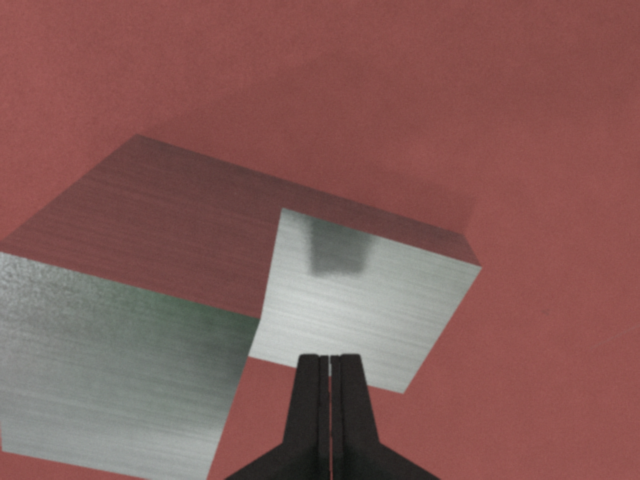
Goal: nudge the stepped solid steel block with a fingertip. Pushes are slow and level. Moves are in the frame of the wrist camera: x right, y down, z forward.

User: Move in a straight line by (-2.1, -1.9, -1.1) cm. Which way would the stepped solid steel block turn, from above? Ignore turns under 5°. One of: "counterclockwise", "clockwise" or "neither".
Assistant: counterclockwise
